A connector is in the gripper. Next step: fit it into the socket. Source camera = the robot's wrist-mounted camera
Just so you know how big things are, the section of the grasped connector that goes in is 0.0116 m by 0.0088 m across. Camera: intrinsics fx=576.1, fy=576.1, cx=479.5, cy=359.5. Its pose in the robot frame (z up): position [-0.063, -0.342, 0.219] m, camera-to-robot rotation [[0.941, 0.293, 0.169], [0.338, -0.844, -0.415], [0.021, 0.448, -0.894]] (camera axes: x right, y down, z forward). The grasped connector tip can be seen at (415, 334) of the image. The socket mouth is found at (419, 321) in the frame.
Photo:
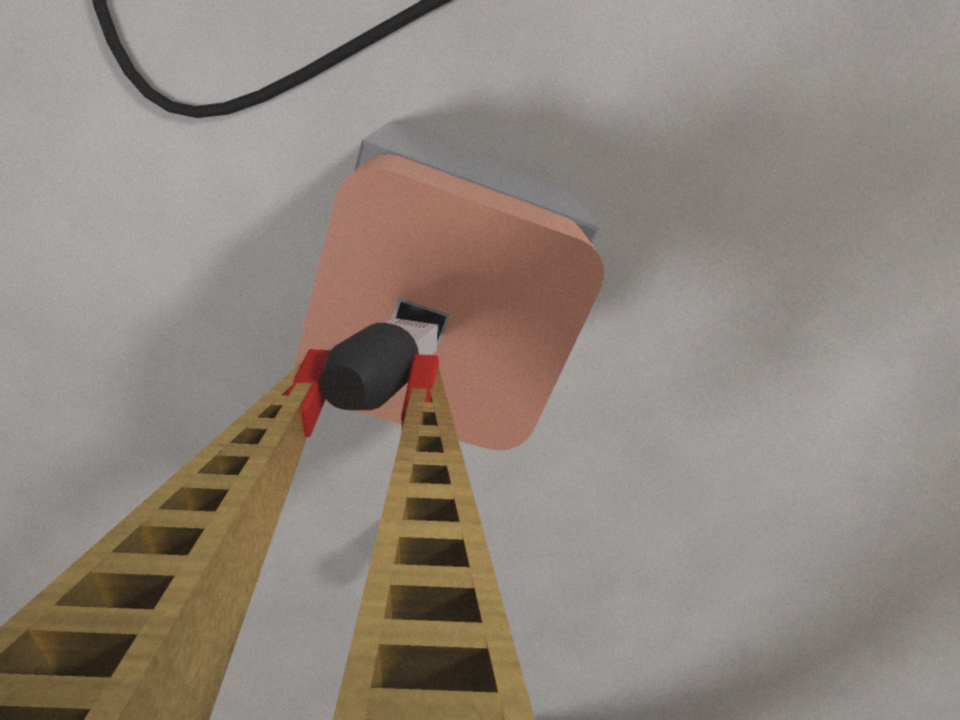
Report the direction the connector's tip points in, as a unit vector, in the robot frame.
[0.32, 0.00, -0.95]

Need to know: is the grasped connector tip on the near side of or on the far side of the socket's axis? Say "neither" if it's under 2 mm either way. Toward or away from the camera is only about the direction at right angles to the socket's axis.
neither

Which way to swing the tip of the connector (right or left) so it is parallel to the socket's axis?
left

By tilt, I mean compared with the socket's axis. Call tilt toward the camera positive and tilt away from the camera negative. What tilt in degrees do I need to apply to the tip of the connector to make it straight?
+3°

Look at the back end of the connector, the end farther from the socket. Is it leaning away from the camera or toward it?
Toward it

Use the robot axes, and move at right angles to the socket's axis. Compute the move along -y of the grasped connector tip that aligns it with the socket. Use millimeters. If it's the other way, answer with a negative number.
0

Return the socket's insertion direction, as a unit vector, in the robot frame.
[0.00, 0.00, -1.00]

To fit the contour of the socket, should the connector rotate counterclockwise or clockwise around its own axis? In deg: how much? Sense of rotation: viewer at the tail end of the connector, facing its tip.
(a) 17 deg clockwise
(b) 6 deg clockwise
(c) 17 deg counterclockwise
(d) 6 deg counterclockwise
a

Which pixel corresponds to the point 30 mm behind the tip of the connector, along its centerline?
(357, 377)

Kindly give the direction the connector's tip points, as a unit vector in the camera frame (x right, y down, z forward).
[0.28, -0.33, 0.90]

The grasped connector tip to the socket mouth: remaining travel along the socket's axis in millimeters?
9 mm

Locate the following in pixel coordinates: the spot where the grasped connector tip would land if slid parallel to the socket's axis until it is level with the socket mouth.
(417, 320)

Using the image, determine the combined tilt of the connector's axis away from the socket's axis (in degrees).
19 deg
